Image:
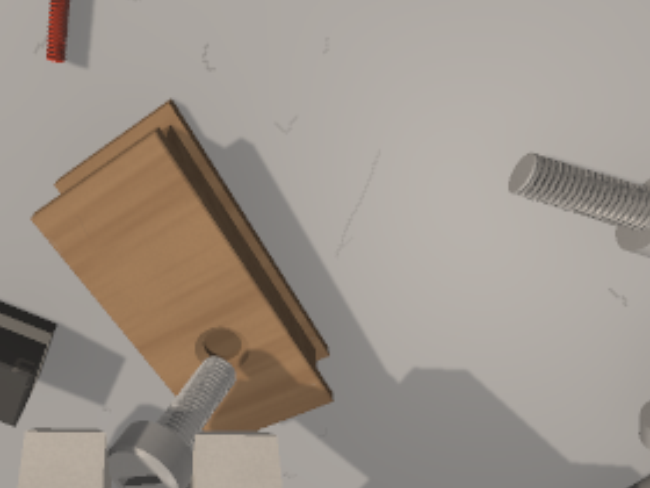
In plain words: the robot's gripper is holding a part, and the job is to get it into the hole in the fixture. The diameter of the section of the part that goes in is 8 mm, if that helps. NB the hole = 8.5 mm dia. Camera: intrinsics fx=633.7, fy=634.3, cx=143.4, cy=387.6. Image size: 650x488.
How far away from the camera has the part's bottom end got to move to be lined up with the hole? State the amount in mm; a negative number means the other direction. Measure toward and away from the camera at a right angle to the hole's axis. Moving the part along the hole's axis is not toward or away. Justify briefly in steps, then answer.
Tip at (219, 371), hole at (221, 349)
Gap along the axis ≈ 9.4 mm
Pushed straight in, it lands at (222, 345)
Its miss has a component of 4.8 px closer to the camera
Scale that way ≈ 3.69 px/mm
Offset = 4.8 / 3.69 = 1.3 mm
So: 1.3

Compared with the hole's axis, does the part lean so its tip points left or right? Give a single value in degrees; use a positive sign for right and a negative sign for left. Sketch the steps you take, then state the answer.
Tip at (219, 371)
30 mm back along its center line: (148, 468)
If it were straight, that would be at (206, 477)
The difference has a component of 60.0 px left
At about 5.68 px/mm, that's 60.0 / 5.68 = 10.6 mm
Its back end leans asin(10.6 / 30) = 21° that way, so its tip points right
So: 21

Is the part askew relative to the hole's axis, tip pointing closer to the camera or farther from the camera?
Closer

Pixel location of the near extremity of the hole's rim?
(223, 334)

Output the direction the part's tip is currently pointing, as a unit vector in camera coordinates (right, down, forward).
[0.50, -0.60, 0.62]
